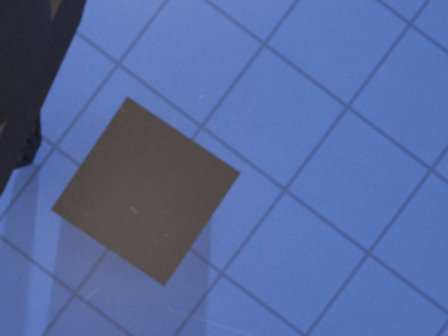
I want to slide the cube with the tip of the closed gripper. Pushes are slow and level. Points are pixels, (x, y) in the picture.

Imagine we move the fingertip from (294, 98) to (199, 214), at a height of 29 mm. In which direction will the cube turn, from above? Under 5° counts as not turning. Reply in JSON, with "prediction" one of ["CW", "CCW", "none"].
{"prediction": "CW"}
